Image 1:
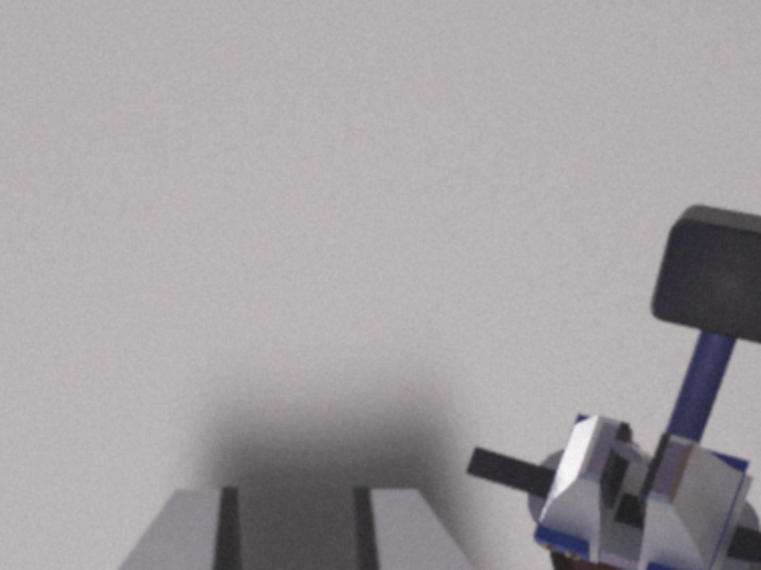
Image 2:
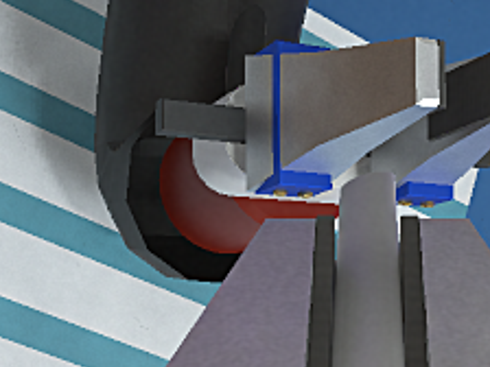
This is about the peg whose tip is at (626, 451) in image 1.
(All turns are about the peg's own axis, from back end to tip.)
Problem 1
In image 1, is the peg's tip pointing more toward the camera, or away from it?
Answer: Toward
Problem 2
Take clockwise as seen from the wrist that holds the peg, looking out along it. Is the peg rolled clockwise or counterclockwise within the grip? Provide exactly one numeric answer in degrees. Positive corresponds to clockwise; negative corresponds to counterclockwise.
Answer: -18.7
